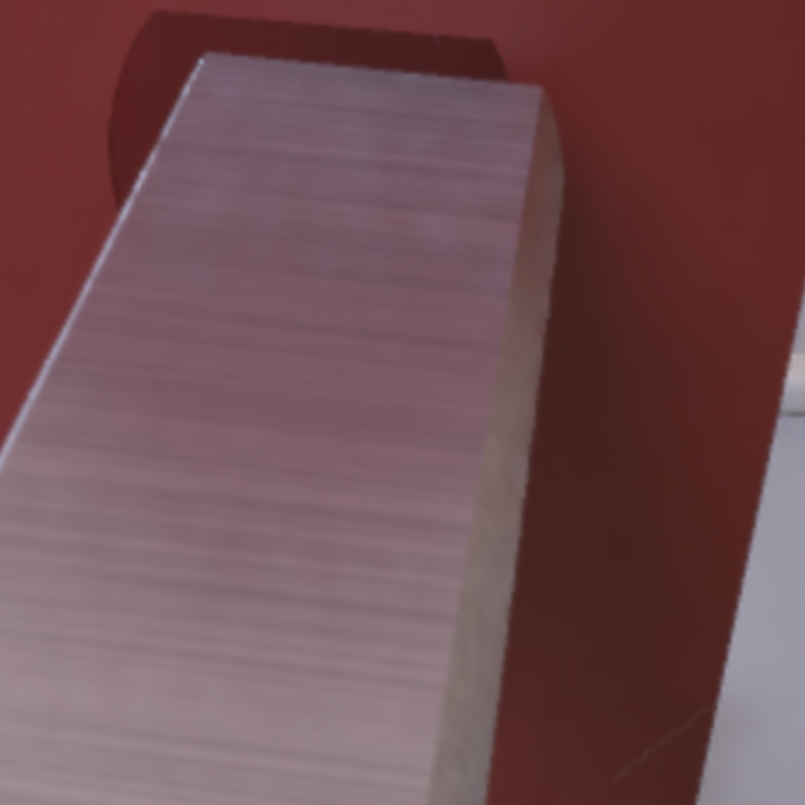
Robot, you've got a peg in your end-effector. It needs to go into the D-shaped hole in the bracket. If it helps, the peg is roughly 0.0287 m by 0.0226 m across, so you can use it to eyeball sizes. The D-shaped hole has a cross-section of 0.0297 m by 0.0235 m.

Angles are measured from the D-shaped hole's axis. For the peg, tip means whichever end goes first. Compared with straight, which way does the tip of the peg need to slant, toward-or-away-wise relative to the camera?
Away from the camera
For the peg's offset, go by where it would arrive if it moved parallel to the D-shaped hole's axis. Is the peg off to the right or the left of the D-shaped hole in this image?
The right
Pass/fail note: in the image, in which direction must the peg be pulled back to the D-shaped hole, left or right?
Left
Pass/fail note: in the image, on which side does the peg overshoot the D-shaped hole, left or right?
Right
